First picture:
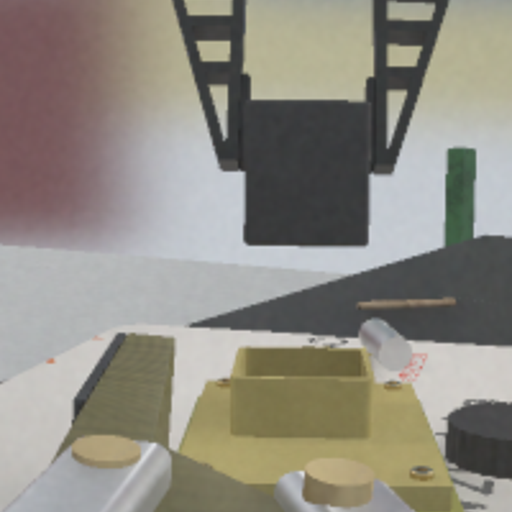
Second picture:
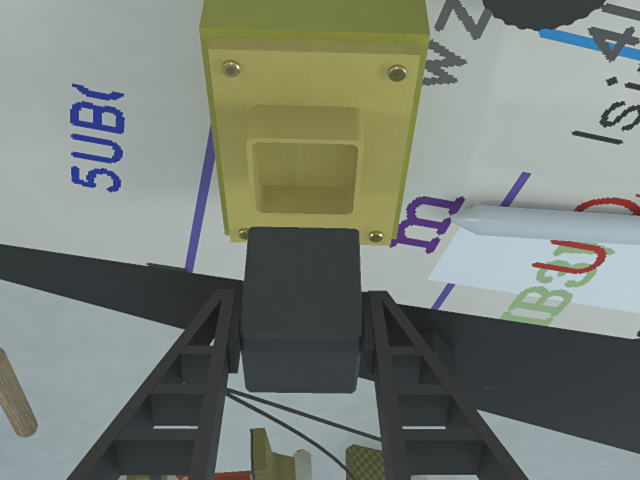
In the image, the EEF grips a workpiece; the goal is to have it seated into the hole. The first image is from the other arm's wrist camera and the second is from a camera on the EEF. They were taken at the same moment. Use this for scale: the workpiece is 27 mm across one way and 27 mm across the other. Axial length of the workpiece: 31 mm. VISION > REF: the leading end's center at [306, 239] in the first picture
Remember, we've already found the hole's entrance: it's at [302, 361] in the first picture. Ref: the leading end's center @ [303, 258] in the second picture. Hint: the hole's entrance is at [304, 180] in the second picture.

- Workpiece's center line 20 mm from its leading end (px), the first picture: [307, 151]
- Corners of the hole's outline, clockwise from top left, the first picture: [244, 347], [361, 349], [368, 378], [237, 376]
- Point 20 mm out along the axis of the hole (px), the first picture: [304, 276]
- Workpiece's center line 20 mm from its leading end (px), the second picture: [302, 325]
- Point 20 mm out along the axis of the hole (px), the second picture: [303, 235]
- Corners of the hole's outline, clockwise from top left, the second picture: [251, 142], [358, 144], [352, 214], [256, 212]
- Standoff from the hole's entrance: 28.3 mm
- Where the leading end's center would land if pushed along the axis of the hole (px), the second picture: [306, 178]
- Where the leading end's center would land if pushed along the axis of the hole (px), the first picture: [304, 361]
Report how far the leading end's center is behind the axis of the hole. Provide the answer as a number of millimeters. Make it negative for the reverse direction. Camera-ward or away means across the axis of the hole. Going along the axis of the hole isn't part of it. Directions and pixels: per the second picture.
-0.7
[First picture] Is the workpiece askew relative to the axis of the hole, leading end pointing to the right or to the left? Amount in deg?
0 degrees
